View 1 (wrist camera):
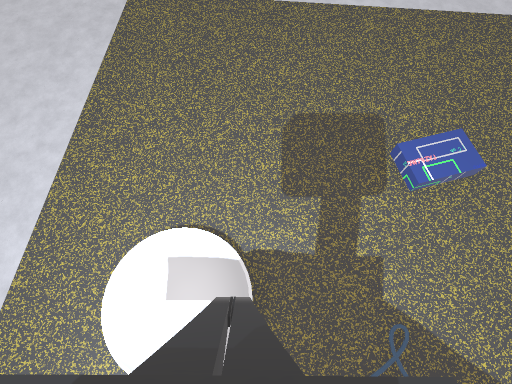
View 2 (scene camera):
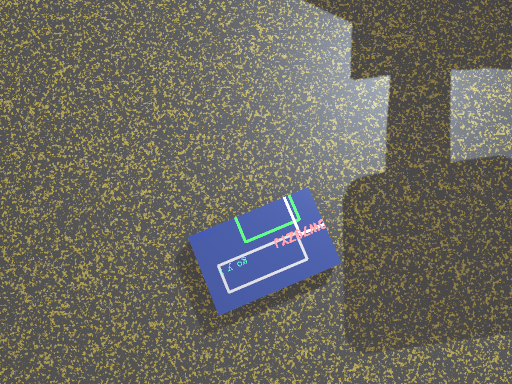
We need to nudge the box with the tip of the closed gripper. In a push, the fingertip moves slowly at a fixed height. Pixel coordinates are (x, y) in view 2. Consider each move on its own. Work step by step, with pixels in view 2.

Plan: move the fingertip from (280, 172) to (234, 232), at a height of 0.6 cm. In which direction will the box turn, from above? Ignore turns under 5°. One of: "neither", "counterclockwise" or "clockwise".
Center of mass: (264, 250)
Looking along the push, its line passes 2.4 cm right of the center of mass.
Pushing on the right turns it counterclockwise.
Answer: counterclockwise

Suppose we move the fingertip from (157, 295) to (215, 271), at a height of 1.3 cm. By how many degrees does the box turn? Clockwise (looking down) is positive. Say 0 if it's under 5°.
Center of mass: (264, 250)
The line of the push goes through the center of mass.
That leaves almost no lever to turn it.
Answer: 0

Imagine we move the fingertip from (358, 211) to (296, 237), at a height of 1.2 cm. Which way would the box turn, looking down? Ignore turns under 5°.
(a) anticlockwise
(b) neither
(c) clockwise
Center of mass: (264, 250)
The line of the push goes through the center of mass.
That leaves almost no lever to turn it.
Answer: b

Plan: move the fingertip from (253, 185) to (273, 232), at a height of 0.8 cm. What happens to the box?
Center of mass: (264, 250)
Looking along the push, its line passes 1.1 cm left of the center of mass.
Pushing on the left turns it clockwise.
Answer: It slides, and turns clockwise by about 15° (seen from above).

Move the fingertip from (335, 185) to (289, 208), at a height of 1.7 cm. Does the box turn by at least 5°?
Center of mass: (264, 250)
Looking along the push, its line passes 1.7 cm right of the center of mass.
Pushing on the right turns it counterclockwise.
Answer: Yes
